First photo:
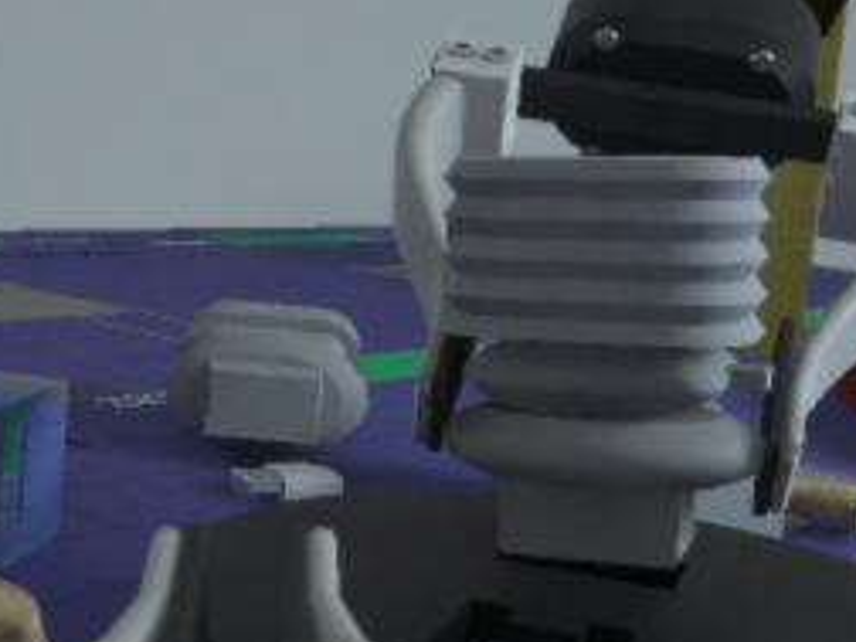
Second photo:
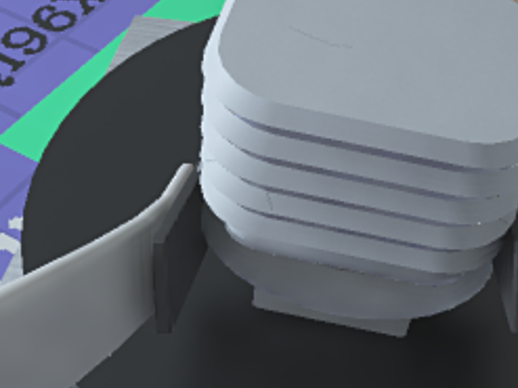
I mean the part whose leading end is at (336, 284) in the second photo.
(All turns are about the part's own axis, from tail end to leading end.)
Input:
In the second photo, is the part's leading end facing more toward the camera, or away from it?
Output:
Away

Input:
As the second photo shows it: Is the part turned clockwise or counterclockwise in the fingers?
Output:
Clockwise

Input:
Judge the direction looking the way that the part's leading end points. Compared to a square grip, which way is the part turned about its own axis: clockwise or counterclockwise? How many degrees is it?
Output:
Clockwise, 7.9°
